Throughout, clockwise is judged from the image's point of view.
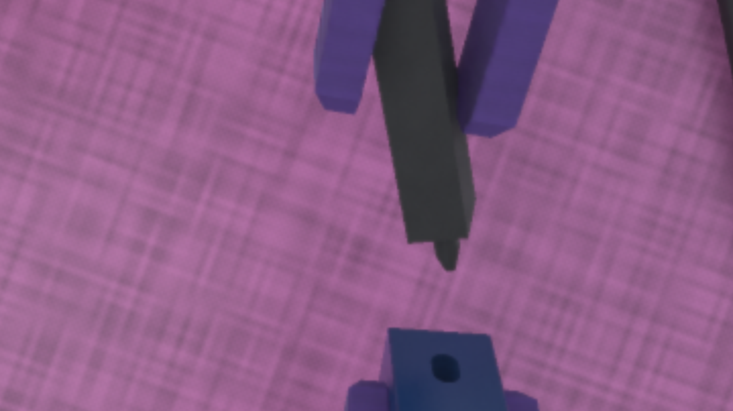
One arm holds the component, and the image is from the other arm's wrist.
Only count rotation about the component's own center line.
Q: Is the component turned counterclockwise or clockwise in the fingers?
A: clockwise
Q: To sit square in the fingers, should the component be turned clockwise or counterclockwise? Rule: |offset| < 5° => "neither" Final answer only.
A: counterclockwise
